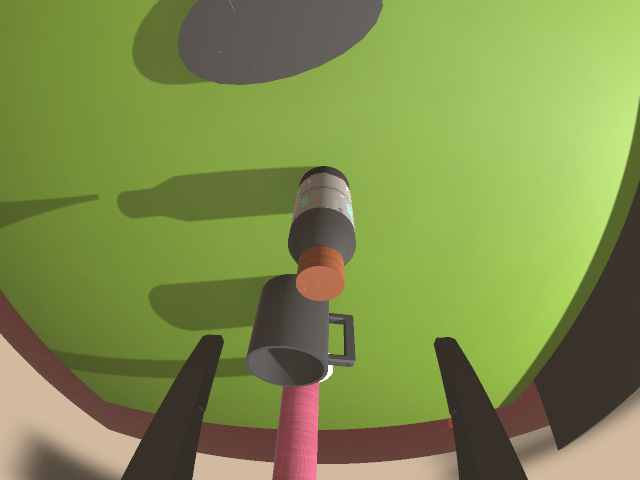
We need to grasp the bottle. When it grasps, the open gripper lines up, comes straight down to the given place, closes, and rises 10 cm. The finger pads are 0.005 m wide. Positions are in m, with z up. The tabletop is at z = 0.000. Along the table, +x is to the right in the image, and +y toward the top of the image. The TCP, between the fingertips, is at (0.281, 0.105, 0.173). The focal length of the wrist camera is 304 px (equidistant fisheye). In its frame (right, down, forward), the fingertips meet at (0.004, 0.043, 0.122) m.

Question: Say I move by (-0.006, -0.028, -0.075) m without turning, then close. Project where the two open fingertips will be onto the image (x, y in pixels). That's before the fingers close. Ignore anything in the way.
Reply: (251, 272) and (388, 273)

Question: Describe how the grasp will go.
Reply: It slips out as the fingers close.

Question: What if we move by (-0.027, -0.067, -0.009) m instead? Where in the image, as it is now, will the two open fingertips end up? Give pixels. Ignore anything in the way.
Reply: (211, 383) and (358, 391)

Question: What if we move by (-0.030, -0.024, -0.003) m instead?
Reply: (181, 353) and (360, 364)

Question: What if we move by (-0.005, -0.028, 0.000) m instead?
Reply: (227, 369) and (410, 373)

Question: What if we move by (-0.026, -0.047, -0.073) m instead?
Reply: (228, 292) and (356, 295)

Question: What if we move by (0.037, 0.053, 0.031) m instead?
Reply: (292, 324) and (600, 304)

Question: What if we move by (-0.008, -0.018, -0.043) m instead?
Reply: (235, 294) and (395, 297)

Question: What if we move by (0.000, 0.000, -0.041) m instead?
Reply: (242, 276) and (416, 277)

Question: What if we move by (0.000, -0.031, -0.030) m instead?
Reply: (247, 327) and (408, 329)
